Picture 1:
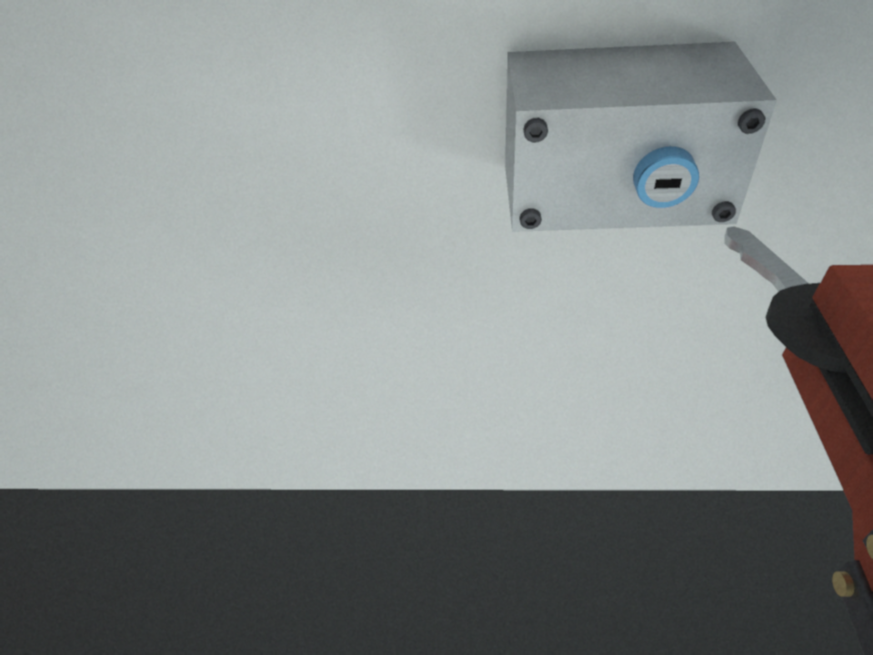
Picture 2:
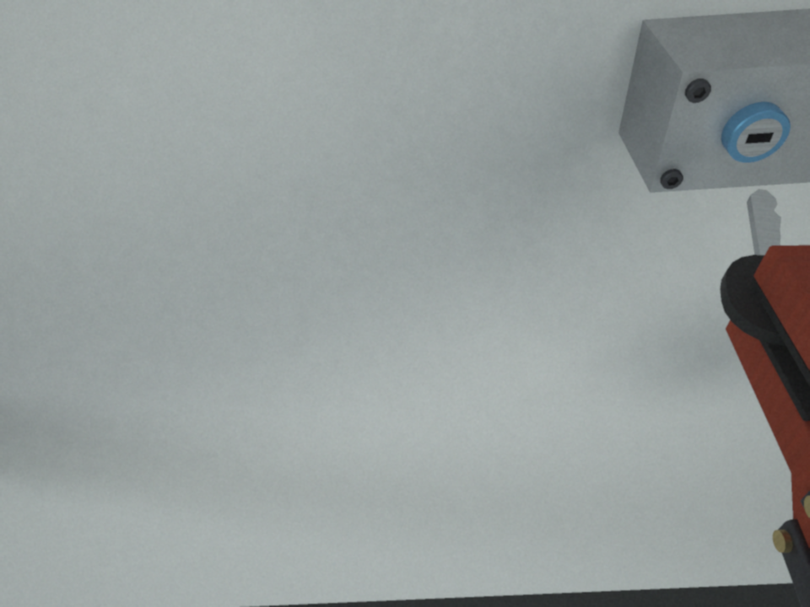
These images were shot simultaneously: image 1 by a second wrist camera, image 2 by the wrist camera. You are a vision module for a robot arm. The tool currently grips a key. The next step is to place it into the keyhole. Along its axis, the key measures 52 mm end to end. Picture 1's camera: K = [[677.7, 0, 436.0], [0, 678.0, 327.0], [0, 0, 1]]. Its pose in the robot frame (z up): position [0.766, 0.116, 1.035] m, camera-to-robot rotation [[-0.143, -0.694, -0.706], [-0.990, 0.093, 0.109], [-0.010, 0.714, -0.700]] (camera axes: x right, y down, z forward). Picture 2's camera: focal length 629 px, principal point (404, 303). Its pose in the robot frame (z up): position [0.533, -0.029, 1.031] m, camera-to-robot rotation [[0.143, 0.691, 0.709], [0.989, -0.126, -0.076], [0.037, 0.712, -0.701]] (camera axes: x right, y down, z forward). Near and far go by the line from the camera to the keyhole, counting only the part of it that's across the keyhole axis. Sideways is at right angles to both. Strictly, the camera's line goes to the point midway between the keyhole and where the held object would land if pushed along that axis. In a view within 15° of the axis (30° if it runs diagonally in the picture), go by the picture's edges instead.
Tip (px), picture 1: (729, 231)
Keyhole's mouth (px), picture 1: (667, 183)
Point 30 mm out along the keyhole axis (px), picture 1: (694, 249)
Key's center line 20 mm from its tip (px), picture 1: (777, 275)
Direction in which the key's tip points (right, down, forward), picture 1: [-0.26, -0.63, 0.73]
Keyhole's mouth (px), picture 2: (759, 138)
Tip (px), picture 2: (760, 193)
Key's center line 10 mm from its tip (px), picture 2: (764, 217)
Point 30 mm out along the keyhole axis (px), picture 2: (808, 197)
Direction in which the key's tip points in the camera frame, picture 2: [0.24, -0.75, 0.62]
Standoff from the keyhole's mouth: 0.0249 m
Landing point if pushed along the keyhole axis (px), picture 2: (724, 144)
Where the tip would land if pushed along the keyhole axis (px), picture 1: (703, 177)
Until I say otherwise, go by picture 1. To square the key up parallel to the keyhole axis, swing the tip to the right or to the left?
Right
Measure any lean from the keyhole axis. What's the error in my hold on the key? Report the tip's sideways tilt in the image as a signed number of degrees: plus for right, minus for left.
-15.9°
